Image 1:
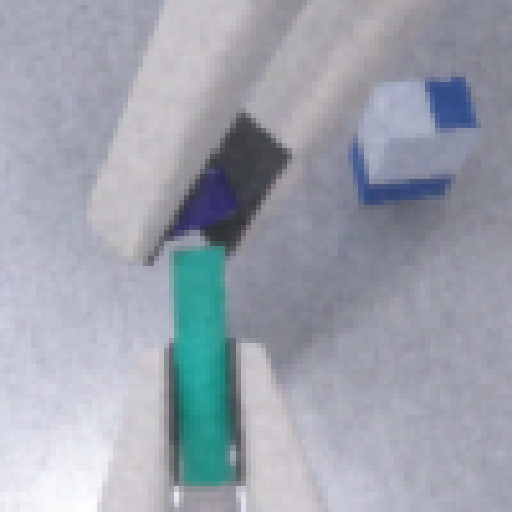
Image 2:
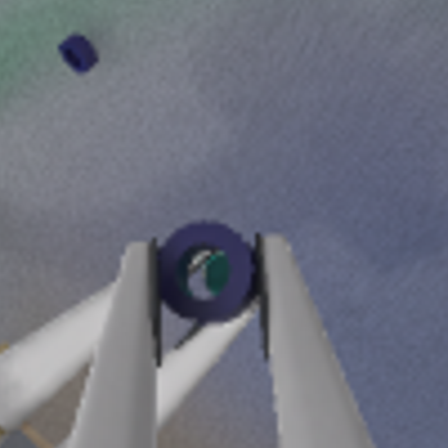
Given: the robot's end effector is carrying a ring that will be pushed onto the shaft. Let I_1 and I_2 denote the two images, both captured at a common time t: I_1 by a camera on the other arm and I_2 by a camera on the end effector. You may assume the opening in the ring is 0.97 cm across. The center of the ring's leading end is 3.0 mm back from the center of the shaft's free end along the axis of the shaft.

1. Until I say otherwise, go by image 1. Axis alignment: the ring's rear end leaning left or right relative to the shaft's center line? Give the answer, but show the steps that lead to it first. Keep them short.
Leading end at [184, 228]
10 mm back along its center line: [160, 167]
If it were straight, that would be at [182, 162]
The difference has a component of 21.7 px left
At about 6.65 px/mm, that's 21.7 / 6.65 = 3.3 mm
Its rear end leans asin(3.3 / 10) = 19° that way, so its leading end points right
=> left

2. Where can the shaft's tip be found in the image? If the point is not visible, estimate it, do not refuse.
[197, 247]

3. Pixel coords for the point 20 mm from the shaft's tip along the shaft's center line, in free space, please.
[192, 117]

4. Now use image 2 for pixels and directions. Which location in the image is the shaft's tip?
[227, 277]

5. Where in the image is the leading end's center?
[213, 276]

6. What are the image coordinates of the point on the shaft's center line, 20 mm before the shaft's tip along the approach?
[229, 281]

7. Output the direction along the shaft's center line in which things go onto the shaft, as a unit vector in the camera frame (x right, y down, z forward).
[-0.11, -0.03, 0.99]

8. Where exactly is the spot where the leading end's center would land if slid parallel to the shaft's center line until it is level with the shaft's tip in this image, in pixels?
[213, 275]

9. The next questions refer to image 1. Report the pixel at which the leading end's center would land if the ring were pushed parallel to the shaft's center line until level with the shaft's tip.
[185, 248]
